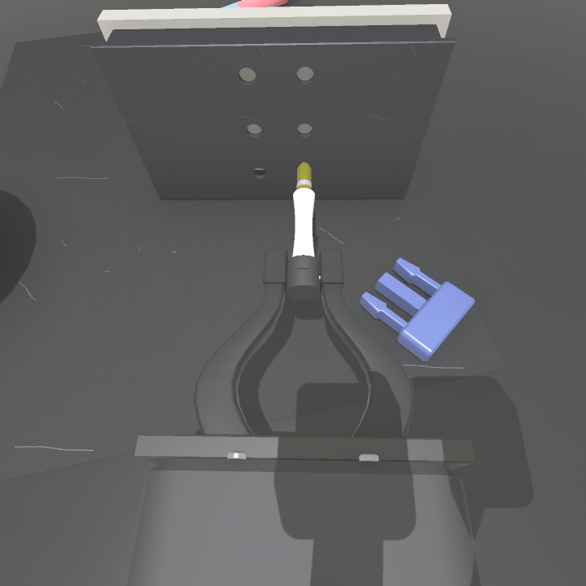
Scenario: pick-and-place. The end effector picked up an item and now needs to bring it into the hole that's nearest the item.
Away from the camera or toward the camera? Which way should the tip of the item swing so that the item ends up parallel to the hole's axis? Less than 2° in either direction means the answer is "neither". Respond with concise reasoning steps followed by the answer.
If it were straight, the item would be seen about 41° from end-on
It's seen about 44° from end-on
Its back end leans 44 - 41 = 3° away from the camera, so its tip points toward the camera
=> Away
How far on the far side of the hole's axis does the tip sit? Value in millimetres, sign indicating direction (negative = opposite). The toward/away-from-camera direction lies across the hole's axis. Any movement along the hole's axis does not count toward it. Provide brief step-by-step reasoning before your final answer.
Tip at (304, 165), hole at (304, 130)
Gap along the axis ≈ 19.7 mm
Pushed straight in, it lands at (304, 136)
Its miss has a component of 5.4 px away from the camera
Scale that way ≈ 1.9 px/mm
Offset = 5.4 / 1.9 = 2.8 mm
=> +2.8
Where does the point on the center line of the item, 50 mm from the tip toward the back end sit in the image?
(303, 262)
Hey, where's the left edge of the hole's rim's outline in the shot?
(297, 130)
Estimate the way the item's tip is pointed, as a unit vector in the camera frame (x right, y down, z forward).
[0.02, -0.89, 0.45]
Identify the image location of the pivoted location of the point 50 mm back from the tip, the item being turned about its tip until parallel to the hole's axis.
(304, 258)
